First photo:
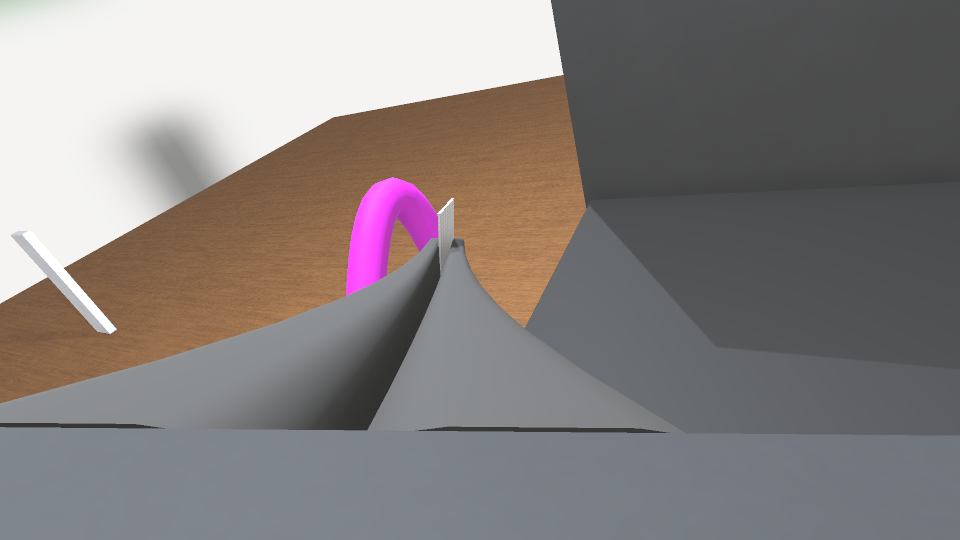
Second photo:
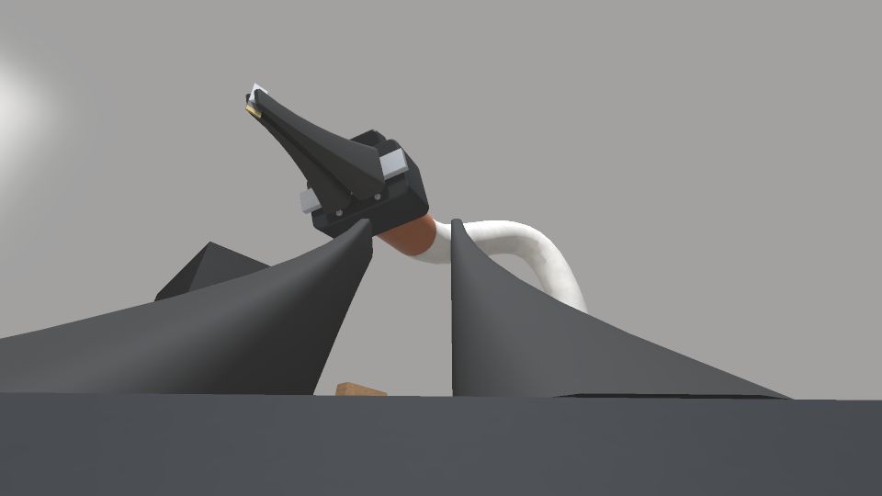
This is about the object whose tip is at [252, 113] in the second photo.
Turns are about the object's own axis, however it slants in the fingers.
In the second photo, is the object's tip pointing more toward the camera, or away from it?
Toward

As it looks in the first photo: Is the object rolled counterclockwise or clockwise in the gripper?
Clockwise

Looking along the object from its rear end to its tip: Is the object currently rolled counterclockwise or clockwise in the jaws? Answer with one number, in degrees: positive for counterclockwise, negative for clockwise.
-22
